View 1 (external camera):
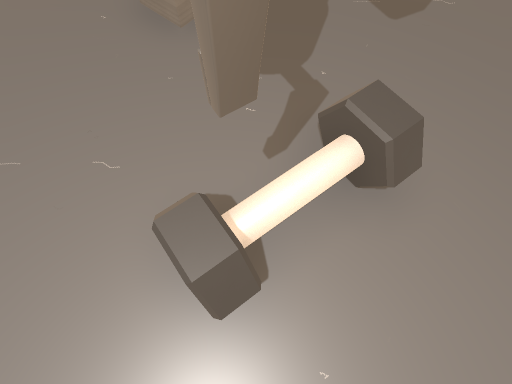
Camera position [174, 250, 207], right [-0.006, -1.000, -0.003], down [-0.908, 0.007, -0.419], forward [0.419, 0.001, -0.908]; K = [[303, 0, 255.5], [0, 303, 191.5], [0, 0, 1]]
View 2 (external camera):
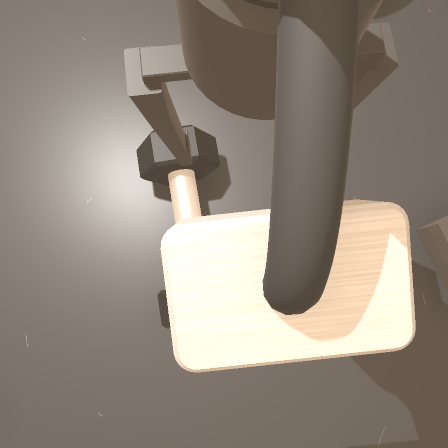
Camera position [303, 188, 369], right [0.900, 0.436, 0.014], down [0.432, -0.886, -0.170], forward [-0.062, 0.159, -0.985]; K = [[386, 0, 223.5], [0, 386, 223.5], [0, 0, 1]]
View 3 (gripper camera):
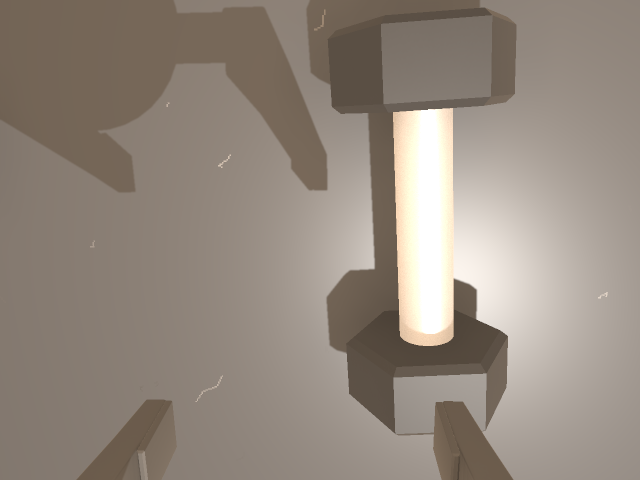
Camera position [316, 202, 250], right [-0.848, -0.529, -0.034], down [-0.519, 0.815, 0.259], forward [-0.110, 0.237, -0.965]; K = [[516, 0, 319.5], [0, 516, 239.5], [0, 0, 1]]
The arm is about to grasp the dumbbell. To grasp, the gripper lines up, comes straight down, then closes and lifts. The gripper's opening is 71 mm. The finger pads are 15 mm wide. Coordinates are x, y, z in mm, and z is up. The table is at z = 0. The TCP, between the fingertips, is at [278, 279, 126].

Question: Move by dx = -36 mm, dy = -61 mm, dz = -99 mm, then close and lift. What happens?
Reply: It's held firmly, and lifts cleanly.

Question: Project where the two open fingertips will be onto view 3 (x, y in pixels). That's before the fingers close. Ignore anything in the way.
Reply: [378, 226] and [541, 225]

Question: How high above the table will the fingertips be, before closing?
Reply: 27 mm

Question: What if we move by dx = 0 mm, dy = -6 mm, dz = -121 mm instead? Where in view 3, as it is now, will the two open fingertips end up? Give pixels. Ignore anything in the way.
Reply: [254, 268] and [396, 268]

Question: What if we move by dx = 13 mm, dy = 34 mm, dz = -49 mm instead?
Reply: [143, 396] and [330, 397]

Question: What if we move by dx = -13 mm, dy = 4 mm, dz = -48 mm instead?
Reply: [239, 370] and [432, 371]

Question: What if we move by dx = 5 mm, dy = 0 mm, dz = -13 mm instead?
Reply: [173, 388] and [411, 389]
